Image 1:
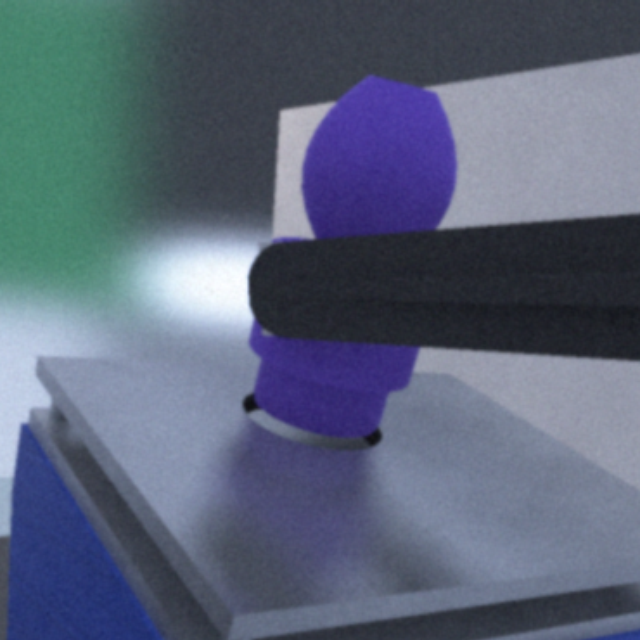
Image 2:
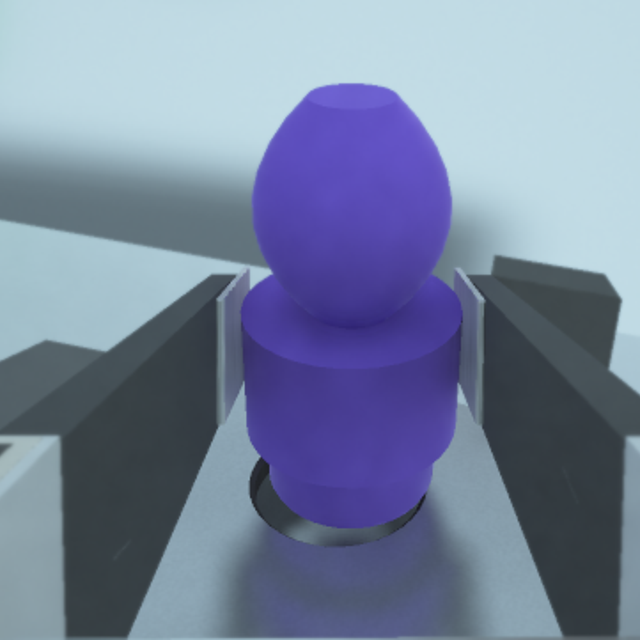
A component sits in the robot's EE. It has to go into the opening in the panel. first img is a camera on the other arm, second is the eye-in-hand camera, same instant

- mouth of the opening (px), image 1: (312, 418)
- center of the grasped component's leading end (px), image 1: (315, 410)
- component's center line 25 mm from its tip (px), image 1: (341, 313)
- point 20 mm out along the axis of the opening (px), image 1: (333, 340)
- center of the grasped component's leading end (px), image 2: (351, 472)
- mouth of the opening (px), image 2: (338, 480)
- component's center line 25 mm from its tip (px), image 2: (351, 364)
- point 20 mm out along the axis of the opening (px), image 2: (338, 395)
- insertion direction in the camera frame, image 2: [-0.01, 0.91, 0.40]
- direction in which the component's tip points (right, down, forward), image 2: [-0.01, 0.91, 0.40]
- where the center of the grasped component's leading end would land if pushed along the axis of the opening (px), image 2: (351, 477)
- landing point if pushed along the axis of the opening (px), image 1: (314, 414)
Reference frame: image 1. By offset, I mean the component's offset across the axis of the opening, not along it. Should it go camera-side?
Yes.
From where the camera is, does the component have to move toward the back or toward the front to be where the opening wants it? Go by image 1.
front
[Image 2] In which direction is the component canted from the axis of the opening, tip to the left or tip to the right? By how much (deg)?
0 degrees
